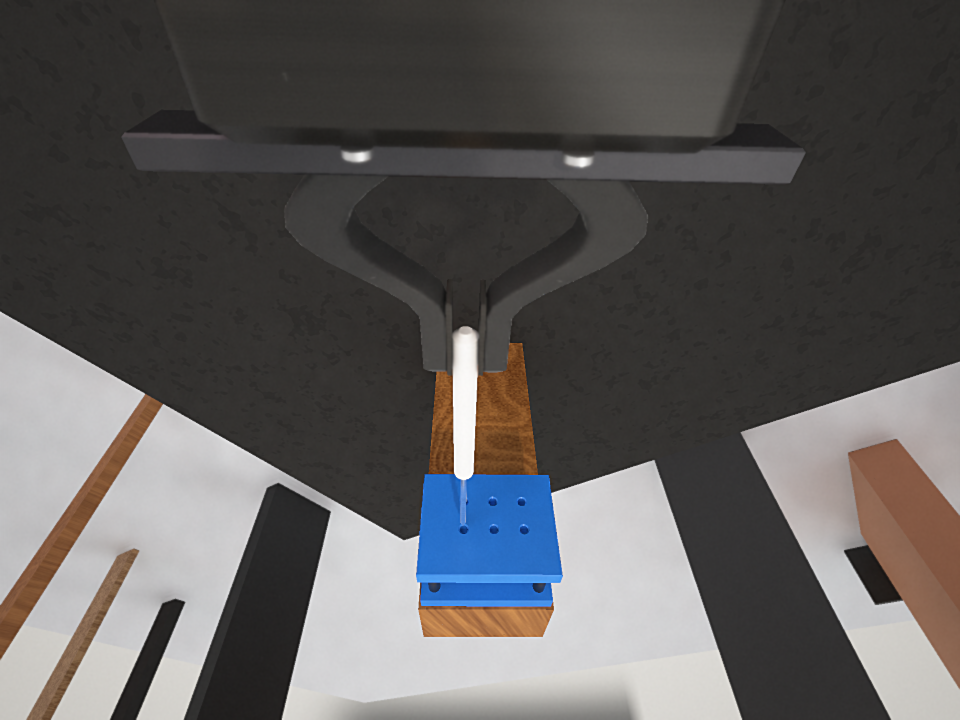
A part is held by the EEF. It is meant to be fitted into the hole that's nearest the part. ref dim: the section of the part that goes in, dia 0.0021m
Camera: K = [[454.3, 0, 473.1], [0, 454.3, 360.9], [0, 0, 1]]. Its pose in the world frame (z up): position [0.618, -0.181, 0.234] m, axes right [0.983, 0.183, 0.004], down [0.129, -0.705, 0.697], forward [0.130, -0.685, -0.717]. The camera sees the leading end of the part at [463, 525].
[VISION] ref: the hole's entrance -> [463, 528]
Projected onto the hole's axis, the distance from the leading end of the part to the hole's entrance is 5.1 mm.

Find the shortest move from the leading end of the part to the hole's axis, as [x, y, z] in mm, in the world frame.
[0.3, 0.0, -1.1]

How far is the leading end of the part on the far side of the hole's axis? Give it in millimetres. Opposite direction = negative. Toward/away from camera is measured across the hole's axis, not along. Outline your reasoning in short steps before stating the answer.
Tip at [463, 525], hole at [463, 528]
Gap along the axis ≈ 5.1 mm
Pushed straight in, it lands at [462, 531]
Its miss has a component of 2.6 px to the near side
Scale that way ≈ 2.4 px/mm
Offset = 2.6 / 2.4 = 1.1 mm
Final answer: -1.1

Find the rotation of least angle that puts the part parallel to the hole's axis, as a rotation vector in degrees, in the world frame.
[0, 0, 0]

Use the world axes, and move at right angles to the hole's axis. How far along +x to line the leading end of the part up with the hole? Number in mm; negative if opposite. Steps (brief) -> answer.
Move right ≈ 0.3 mm, along [0.99, 0.16, -0.01]
Move to the far side ≈ 1.1 mm, along [-0.01, 0.00, -1.00]
x: 0.3 × 0.99 + 1.1 × -0.01 = 0.3 mm
Final answer: 0.3

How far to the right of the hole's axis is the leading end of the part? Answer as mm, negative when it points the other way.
-0.3

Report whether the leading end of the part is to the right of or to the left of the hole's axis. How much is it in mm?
left, 0.3 mm
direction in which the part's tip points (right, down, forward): [-0.02, 0.71, 0.70]
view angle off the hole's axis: 26°
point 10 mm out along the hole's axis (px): [463, 516]
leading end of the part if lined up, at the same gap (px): [463, 522]
